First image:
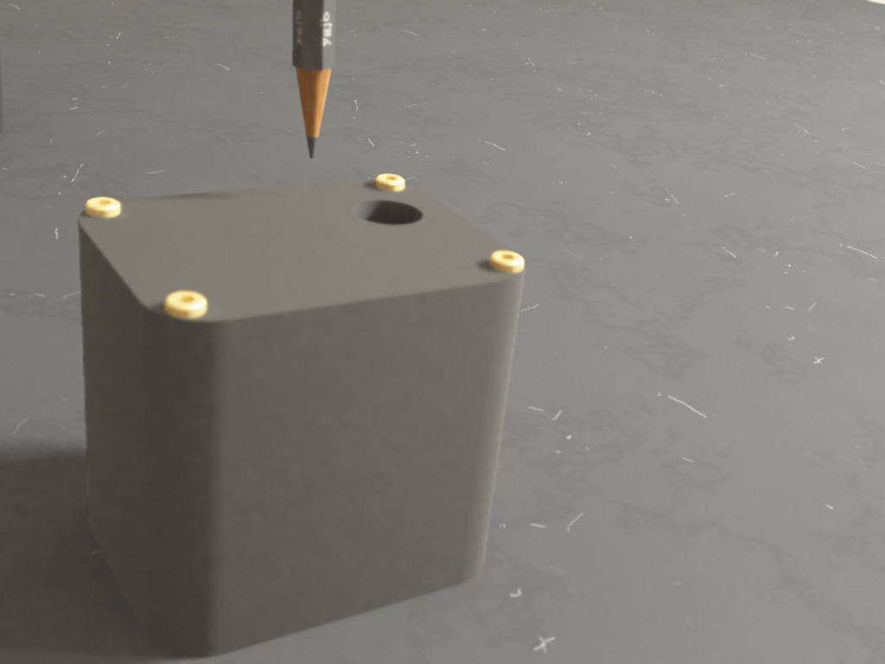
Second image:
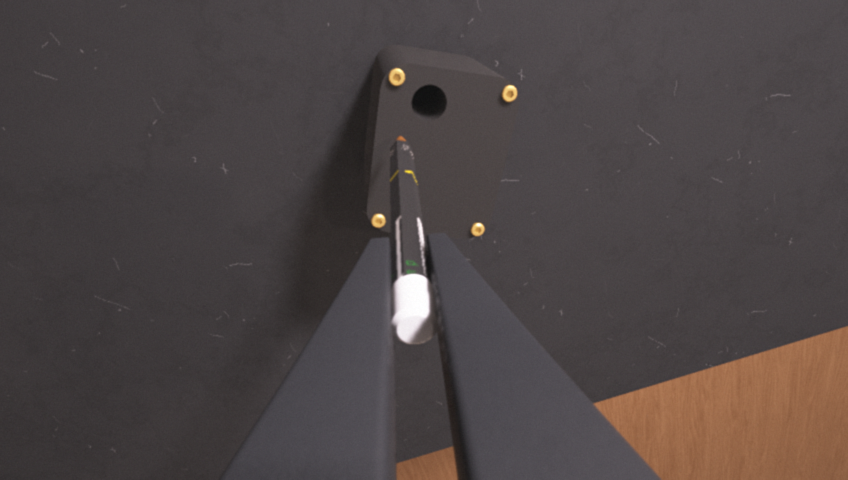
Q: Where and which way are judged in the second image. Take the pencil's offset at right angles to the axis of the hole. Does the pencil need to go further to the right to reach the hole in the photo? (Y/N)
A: Y
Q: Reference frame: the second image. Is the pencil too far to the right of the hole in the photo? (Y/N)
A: N
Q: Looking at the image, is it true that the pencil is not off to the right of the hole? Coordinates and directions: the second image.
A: Yes
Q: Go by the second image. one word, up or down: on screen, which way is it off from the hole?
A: down
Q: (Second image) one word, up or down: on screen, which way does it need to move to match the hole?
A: up
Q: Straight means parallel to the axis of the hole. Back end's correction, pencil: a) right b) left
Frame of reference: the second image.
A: a
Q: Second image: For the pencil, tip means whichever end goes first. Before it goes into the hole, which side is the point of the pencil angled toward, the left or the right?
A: It's angled toward the right.
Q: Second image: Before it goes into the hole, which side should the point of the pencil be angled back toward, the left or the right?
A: It should be angled back toward the left.
